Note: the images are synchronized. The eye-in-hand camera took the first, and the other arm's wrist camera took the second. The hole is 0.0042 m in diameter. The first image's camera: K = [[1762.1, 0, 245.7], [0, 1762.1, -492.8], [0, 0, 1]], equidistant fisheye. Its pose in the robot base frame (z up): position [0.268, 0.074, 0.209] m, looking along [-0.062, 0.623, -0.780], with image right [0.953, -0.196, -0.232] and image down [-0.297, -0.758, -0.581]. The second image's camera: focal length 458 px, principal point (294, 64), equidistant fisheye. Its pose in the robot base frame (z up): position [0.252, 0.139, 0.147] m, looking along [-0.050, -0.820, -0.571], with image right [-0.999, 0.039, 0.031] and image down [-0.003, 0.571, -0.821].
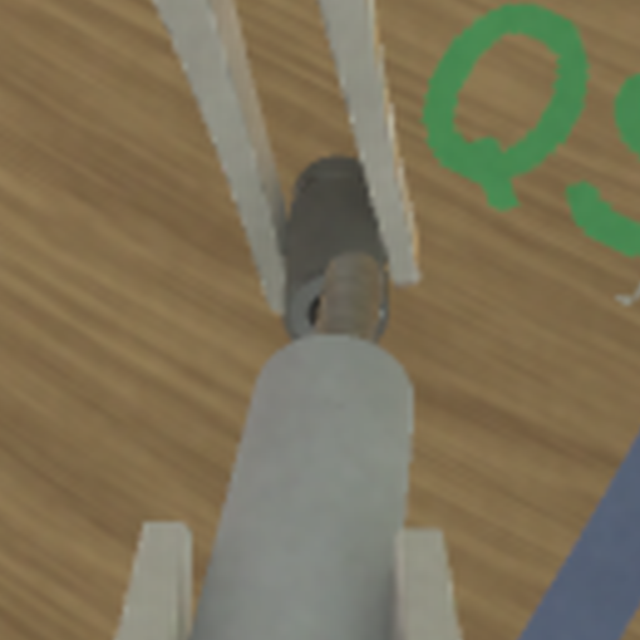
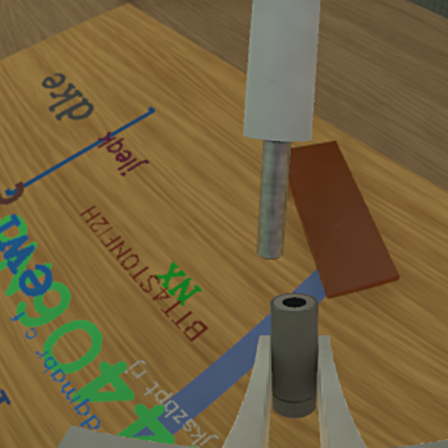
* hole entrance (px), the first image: (335, 313)
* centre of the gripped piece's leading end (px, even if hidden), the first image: (354, 274)
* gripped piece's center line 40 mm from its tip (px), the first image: (296, 617)
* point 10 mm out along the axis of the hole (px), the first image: (333, 374)
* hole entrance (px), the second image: (294, 302)
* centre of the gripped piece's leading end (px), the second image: (269, 256)
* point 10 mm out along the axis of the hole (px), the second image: (294, 249)
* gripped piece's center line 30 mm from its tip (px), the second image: (282, 52)
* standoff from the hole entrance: 11.9 mm
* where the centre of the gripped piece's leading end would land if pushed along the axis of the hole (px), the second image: (270, 325)
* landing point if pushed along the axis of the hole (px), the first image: (355, 206)
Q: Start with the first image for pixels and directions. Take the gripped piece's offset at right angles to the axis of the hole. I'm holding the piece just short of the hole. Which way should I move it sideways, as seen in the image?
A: Left.
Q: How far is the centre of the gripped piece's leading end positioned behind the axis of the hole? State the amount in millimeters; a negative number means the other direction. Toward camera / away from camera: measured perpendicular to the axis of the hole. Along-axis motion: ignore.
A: -9.3
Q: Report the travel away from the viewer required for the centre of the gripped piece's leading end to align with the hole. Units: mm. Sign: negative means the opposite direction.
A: +9.3
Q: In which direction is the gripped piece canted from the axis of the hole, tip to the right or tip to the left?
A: right
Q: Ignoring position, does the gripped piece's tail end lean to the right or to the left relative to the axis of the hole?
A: left
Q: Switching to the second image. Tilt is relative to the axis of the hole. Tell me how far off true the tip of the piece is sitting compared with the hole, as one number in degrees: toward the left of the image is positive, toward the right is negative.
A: 4°
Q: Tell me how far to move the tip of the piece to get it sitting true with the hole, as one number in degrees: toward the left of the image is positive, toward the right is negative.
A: -4°
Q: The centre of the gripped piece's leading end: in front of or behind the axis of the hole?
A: in front
